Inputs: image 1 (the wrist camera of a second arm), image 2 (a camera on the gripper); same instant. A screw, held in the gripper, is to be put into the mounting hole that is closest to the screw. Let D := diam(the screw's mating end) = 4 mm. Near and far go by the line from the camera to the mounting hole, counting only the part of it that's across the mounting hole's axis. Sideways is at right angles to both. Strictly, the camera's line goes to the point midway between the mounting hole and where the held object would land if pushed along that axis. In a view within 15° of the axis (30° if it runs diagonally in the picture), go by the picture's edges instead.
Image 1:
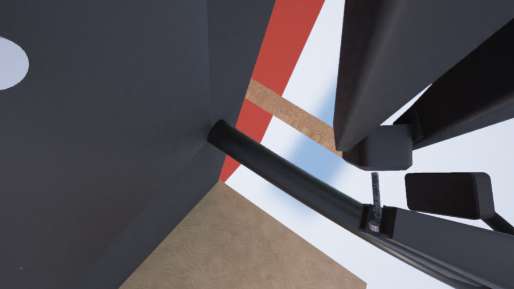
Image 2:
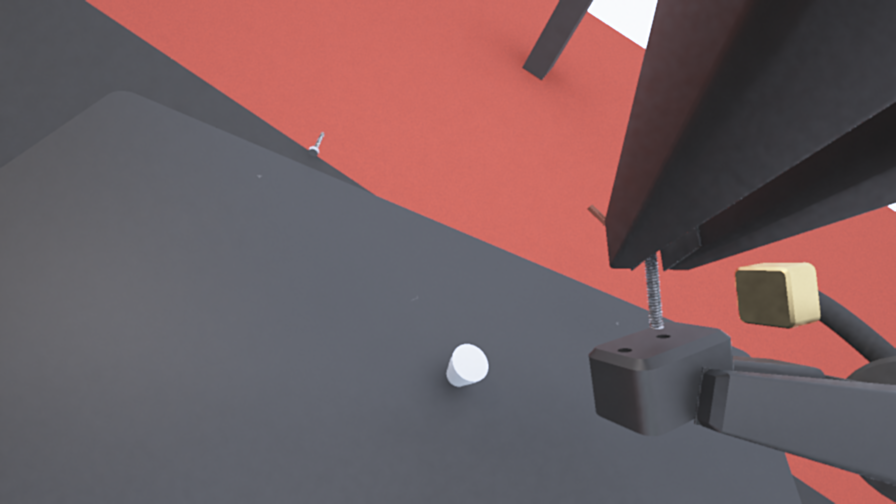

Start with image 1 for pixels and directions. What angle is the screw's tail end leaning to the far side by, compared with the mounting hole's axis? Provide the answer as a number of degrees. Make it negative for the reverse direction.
3
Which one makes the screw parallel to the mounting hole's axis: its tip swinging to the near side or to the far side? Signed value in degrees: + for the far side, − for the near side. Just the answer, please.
3
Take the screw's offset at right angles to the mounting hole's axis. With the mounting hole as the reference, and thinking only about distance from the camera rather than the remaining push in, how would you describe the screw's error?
Further from the camera than the target
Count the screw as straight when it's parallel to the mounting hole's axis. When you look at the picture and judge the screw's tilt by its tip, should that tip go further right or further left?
The tip should go further right.
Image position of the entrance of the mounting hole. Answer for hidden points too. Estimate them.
[374, 166]
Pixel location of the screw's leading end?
[374, 172]
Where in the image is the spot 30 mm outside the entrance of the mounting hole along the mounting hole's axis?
[375, 222]
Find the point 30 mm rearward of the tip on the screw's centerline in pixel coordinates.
[378, 226]
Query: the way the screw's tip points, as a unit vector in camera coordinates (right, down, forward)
[-0.11, -0.99, -0.08]
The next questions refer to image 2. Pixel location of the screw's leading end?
[656, 327]
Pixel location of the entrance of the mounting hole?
[663, 336]
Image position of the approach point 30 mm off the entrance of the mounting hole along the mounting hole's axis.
[652, 242]
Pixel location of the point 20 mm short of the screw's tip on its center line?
[651, 264]
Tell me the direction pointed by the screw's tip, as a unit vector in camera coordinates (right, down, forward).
[0.15, 0.98, 0.14]
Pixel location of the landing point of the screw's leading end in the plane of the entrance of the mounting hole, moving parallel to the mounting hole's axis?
[658, 340]
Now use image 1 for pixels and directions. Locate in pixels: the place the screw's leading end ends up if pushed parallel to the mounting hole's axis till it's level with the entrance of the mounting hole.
[374, 164]
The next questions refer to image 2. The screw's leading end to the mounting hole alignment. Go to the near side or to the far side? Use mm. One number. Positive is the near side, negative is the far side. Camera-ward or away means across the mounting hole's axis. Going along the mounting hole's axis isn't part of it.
-5
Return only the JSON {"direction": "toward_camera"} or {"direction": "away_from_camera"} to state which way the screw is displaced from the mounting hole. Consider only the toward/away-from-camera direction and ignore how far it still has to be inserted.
{"direction": "toward_camera"}
